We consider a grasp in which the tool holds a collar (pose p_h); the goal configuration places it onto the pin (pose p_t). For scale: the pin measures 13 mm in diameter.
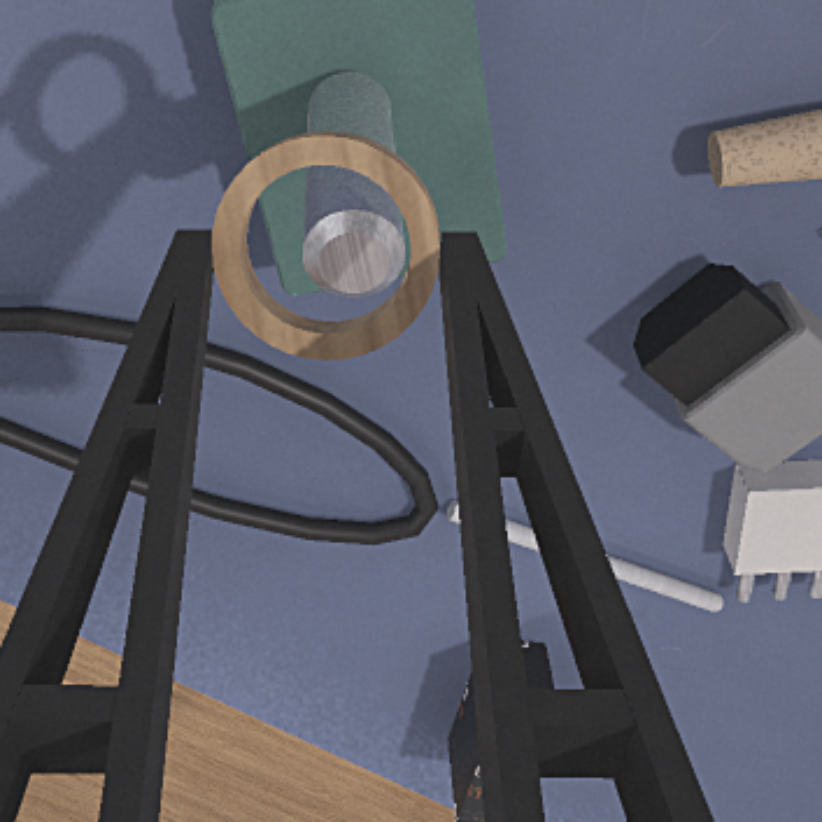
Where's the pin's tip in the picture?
[354, 263]
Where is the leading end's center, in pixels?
[329, 241]
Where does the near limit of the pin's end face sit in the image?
[353, 232]
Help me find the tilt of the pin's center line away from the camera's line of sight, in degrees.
31.8°
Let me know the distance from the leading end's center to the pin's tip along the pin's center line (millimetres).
14 mm
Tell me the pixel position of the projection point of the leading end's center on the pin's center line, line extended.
[356, 327]
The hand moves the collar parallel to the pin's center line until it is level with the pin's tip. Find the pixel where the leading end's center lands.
[329, 181]
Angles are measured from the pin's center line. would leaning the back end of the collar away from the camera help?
yes
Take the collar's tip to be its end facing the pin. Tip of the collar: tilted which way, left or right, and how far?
5.4° to the right
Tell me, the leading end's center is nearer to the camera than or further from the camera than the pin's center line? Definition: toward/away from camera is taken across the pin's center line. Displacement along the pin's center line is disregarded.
nearer
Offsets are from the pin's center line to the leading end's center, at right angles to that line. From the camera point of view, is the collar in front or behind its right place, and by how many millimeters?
In front, 12 mm
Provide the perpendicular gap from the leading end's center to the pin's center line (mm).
12 mm
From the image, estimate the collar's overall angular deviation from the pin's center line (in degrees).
19.4°
